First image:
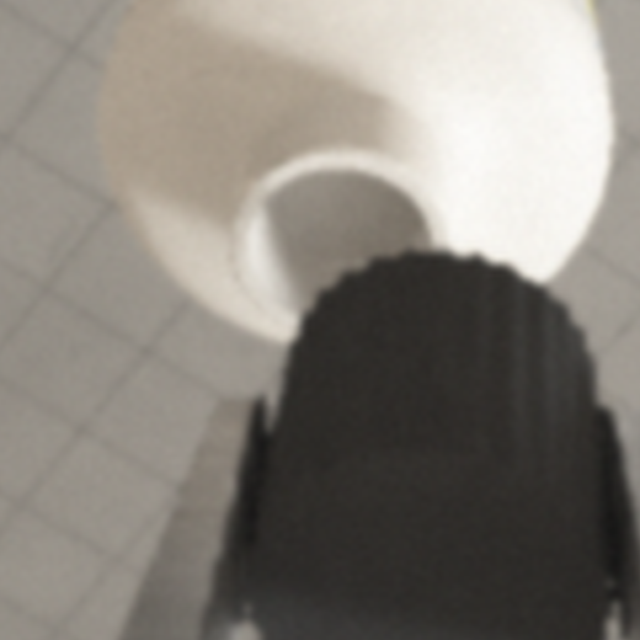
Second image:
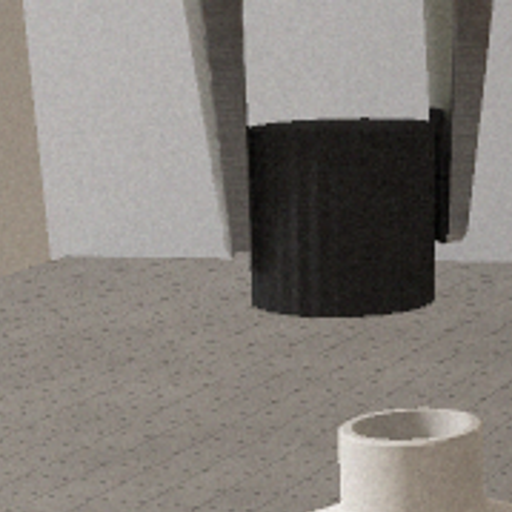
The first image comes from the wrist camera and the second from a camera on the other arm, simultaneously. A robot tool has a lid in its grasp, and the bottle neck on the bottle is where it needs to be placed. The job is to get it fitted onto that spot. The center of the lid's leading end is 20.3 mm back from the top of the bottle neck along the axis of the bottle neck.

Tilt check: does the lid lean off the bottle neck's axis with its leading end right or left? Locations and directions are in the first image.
right
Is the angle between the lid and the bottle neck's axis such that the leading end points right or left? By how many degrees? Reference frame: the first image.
right, 2°
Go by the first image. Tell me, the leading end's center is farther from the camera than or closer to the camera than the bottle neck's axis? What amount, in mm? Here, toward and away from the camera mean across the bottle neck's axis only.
closer, 0.6 mm
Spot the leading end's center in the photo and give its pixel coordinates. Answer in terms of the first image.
(440, 380)
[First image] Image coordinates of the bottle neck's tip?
(340, 249)
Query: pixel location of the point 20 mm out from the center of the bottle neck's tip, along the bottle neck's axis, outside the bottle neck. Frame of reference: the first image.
(327, 377)
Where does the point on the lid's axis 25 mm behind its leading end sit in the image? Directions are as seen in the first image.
(426, 596)
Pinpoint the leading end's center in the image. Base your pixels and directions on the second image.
(342, 301)
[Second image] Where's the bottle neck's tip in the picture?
(410, 424)
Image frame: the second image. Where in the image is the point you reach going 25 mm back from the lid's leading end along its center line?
(341, 128)
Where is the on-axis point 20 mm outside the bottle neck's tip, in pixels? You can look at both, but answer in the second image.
(407, 296)
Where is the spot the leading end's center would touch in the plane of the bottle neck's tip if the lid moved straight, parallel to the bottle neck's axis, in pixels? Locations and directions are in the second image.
(347, 431)
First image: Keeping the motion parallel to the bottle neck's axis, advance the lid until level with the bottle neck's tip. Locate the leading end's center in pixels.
(441, 250)
